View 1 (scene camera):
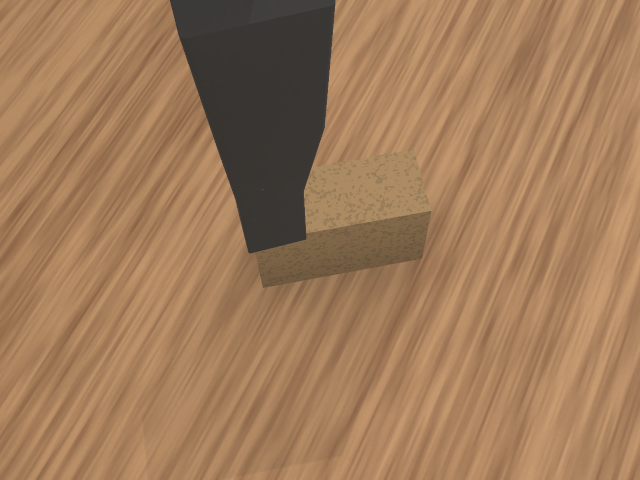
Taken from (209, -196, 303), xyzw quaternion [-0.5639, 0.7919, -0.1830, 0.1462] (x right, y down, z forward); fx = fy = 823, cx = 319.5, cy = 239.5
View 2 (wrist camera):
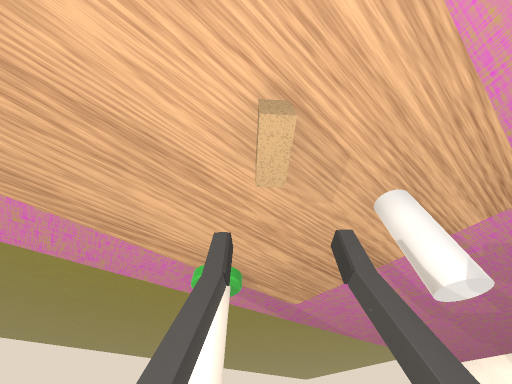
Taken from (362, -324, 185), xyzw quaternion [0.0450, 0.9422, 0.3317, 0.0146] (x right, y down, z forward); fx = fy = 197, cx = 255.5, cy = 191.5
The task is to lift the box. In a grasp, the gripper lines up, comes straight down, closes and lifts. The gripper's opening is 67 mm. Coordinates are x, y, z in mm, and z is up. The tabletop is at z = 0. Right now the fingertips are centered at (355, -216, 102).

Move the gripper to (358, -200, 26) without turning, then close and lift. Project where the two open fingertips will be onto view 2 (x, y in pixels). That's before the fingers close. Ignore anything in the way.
(238, 188) and (304, 187)

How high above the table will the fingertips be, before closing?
26 mm

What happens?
The fingers miss it, and close on air.

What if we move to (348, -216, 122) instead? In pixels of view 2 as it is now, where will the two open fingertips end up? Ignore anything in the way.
(240, 265) and (354, 263)

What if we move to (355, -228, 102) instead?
(228, 227) and (335, 225)
